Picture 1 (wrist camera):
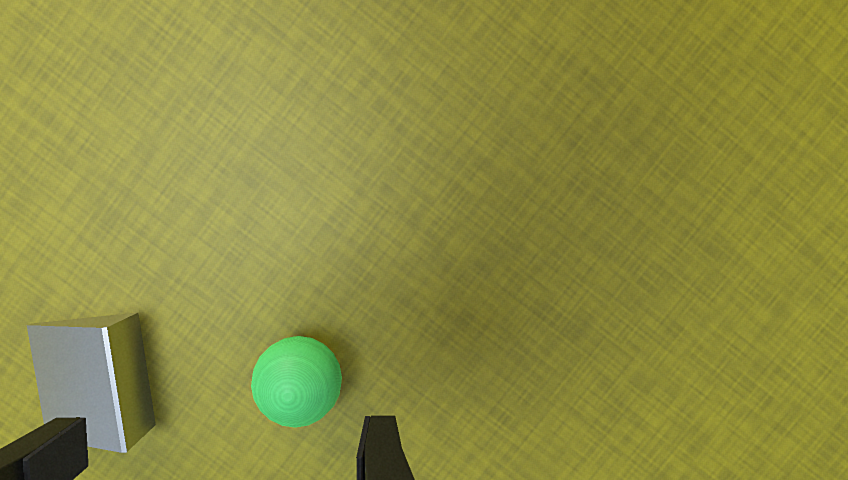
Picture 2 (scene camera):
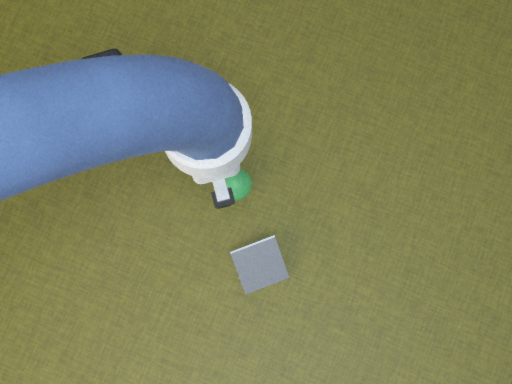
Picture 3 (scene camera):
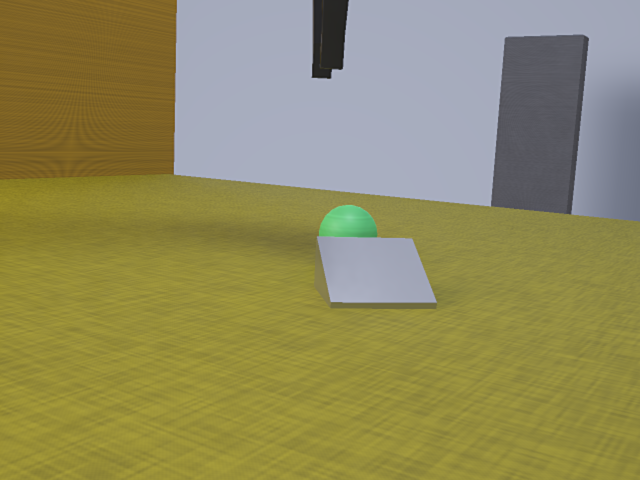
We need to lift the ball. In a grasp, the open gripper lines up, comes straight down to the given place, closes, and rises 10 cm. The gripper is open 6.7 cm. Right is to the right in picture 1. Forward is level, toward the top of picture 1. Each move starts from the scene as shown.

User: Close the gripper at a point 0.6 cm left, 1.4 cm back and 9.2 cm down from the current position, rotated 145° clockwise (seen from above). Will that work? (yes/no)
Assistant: yes

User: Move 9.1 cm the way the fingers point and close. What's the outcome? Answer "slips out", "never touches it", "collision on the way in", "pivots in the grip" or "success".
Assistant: slips out

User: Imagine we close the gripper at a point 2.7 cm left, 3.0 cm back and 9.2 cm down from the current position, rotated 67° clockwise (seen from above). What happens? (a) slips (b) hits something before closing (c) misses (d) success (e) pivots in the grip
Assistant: c

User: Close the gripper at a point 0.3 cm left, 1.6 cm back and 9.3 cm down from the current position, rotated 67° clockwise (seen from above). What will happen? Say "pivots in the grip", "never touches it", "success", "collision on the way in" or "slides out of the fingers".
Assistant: success

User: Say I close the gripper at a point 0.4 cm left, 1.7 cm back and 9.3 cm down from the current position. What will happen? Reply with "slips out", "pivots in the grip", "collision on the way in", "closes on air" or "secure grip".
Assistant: secure grip
